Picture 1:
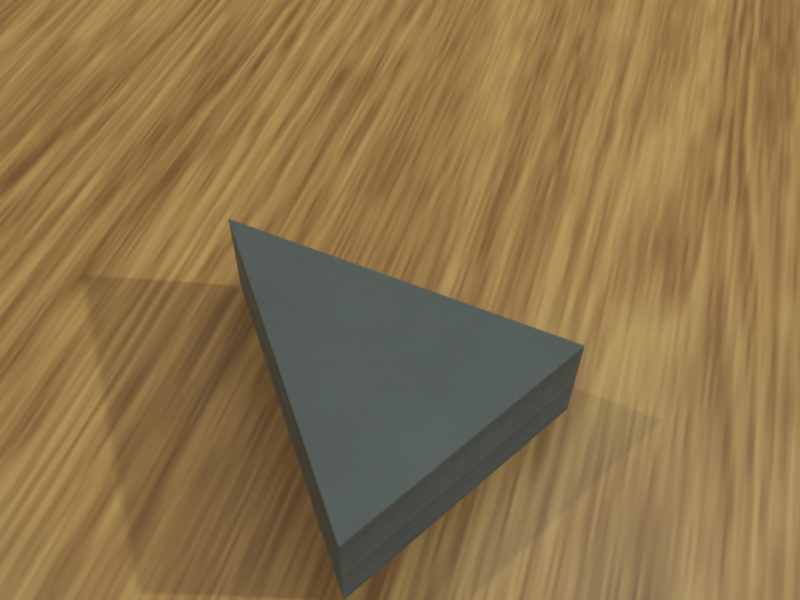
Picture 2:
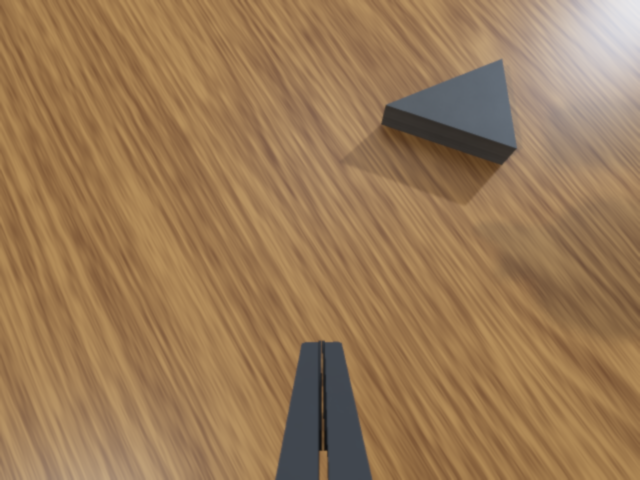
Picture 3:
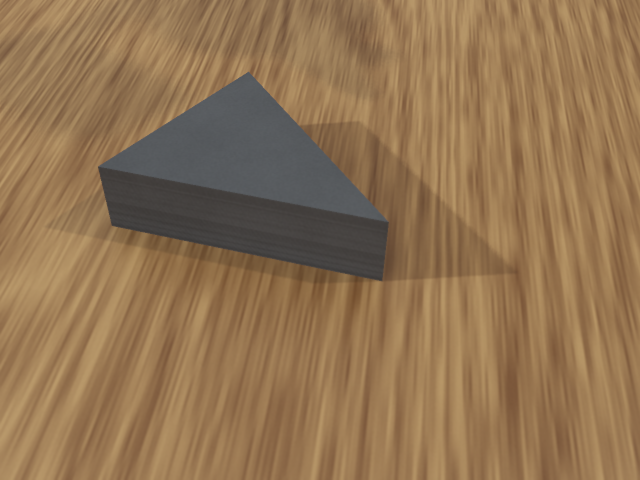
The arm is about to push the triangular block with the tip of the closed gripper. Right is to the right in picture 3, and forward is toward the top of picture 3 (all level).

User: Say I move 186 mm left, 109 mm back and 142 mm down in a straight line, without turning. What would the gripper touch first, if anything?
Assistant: Nothing
